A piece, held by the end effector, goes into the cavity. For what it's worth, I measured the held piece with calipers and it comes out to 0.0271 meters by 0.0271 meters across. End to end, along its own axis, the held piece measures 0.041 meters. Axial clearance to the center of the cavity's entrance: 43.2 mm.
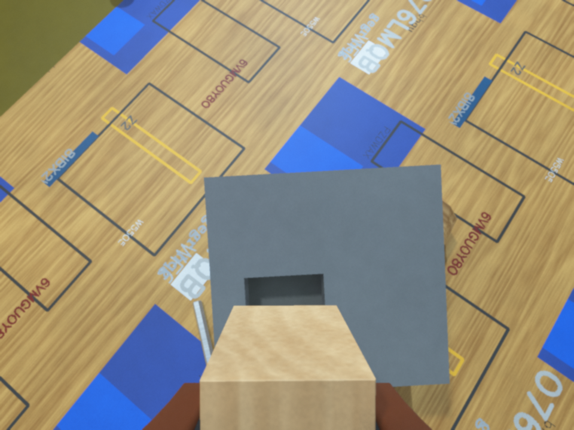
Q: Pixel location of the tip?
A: (285, 355)

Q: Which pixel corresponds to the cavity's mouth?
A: (285, 315)

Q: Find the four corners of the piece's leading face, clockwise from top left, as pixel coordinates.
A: (233, 305), (336, 305), (335, 405), (234, 406)

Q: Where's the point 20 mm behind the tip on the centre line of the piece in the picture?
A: (286, 395)

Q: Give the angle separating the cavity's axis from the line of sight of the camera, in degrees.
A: 17

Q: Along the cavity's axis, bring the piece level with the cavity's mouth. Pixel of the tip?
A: (285, 308)

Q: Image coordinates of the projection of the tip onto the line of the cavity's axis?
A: (285, 365)

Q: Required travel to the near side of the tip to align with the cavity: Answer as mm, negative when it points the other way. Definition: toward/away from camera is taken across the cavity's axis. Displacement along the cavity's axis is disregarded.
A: -2.5

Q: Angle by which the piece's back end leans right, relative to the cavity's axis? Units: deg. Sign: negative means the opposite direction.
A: 1

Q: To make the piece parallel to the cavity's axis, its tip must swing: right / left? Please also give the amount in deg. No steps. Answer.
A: 1° right

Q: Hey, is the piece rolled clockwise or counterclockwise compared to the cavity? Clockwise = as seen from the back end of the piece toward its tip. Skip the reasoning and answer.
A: clockwise

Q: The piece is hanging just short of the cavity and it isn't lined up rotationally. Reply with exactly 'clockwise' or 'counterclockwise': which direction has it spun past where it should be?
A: clockwise
